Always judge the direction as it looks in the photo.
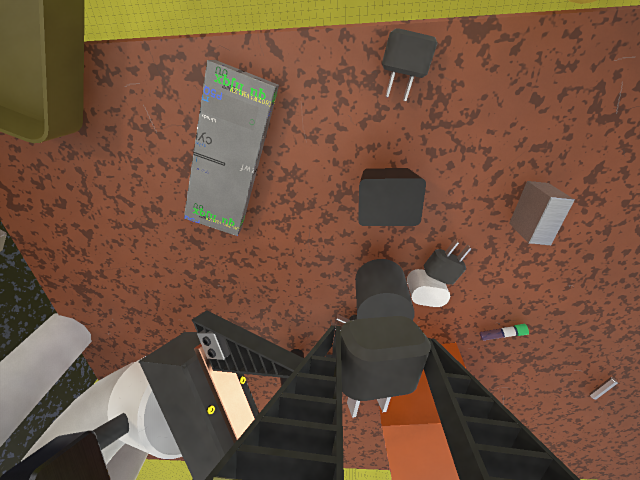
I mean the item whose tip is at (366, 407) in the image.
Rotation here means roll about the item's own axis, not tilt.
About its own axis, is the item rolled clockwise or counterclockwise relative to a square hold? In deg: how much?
Counterclockwise, 18°
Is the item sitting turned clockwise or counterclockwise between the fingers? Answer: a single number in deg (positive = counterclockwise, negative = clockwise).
18
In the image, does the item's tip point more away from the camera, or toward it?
Away
